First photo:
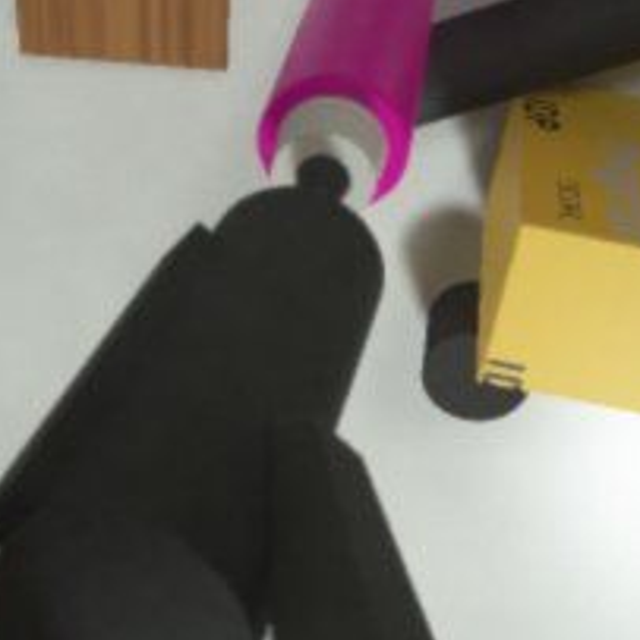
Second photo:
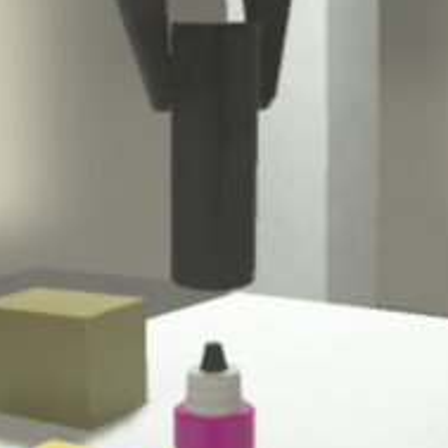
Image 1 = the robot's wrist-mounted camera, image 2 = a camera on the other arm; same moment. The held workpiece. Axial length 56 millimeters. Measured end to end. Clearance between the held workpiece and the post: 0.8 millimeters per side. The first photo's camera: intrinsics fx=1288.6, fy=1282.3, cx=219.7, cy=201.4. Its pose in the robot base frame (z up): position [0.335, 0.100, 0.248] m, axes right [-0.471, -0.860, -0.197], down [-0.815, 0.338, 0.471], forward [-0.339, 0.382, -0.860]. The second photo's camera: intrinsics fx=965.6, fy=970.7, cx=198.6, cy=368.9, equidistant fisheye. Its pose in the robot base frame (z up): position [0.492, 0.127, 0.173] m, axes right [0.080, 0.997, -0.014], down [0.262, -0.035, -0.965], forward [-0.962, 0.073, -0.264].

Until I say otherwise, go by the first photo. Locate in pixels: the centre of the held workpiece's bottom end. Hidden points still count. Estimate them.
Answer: (295, 268)
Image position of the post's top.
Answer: (315, 203)
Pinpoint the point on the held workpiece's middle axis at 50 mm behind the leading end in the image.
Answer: (144, 572)
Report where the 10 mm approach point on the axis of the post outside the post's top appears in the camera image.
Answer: (303, 248)
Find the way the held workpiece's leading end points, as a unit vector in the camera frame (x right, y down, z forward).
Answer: [0.26, -0.38, 0.89]
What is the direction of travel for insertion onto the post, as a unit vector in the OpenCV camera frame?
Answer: [0.20, -0.47, 0.86]
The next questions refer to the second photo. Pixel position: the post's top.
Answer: (213, 343)
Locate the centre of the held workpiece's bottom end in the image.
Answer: (213, 279)
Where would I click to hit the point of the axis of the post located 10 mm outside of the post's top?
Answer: (213, 299)
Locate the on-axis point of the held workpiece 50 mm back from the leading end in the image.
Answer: (215, 51)
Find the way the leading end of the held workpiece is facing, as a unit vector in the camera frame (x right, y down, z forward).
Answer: [-0.01, 0.93, 0.37]
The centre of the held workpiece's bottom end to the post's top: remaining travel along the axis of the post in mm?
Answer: 14.7 mm
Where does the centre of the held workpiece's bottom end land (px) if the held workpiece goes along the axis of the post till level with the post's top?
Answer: (213, 343)
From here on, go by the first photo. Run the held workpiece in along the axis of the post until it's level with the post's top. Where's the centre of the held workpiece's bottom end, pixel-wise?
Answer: (314, 201)
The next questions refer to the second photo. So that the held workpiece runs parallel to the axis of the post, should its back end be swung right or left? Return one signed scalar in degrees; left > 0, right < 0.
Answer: 1
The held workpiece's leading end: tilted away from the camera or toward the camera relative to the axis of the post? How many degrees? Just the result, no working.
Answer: Away, 7°
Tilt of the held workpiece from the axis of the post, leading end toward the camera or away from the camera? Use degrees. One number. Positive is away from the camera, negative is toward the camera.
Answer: 7
